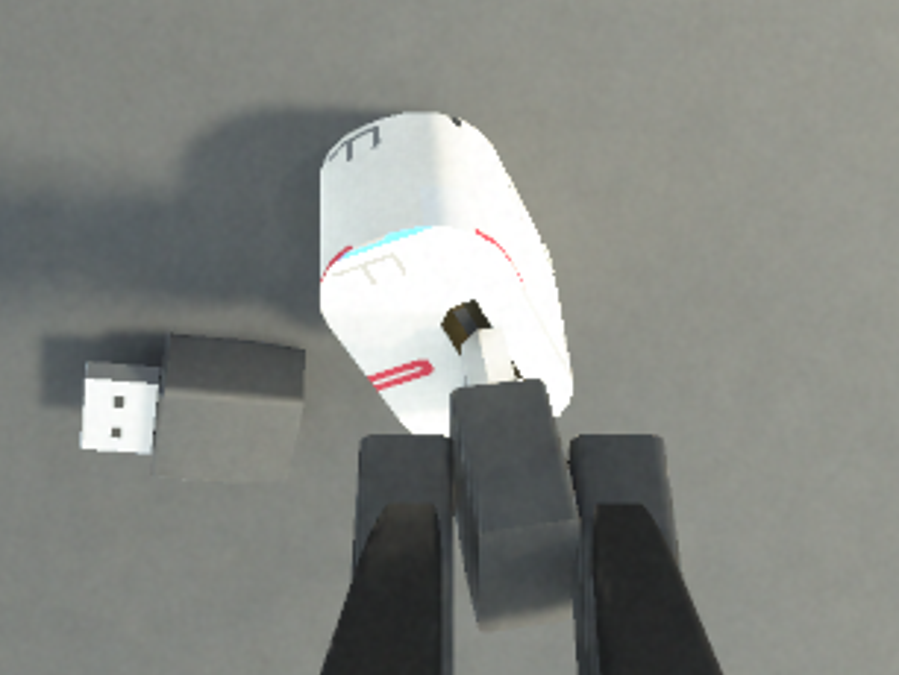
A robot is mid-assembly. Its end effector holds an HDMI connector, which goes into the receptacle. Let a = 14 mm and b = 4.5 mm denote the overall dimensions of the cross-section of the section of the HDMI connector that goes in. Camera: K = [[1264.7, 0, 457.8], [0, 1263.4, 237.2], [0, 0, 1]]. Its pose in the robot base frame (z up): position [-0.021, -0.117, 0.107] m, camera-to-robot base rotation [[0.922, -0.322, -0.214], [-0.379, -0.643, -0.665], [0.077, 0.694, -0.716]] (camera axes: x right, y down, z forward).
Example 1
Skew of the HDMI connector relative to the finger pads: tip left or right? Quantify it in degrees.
Left, 9 degrees
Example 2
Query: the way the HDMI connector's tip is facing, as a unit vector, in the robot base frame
[-0.08, 0.00, -1.00]
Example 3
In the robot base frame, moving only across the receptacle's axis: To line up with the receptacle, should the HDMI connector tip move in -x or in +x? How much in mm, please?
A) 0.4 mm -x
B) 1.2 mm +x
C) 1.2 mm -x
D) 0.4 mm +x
B
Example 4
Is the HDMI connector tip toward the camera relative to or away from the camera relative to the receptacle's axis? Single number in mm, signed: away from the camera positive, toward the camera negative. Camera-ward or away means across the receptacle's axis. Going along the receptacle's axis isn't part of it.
+3.7
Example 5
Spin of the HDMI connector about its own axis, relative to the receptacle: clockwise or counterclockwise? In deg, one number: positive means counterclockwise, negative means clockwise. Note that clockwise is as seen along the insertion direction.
-22
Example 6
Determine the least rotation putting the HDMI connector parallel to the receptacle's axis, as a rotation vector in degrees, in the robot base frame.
[0, -5, 0]
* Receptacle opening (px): (479, 346)
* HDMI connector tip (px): (480, 371)
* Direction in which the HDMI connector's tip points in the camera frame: [-0.15, -0.67, 0.73]
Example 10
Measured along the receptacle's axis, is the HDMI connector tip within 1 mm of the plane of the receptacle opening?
Yes
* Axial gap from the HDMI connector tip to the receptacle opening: 0.5 mm
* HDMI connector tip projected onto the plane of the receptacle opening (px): (480, 368)
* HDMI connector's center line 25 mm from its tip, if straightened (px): (504, 573)
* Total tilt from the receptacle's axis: 5 degrees
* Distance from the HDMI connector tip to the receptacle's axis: 3.7 mm
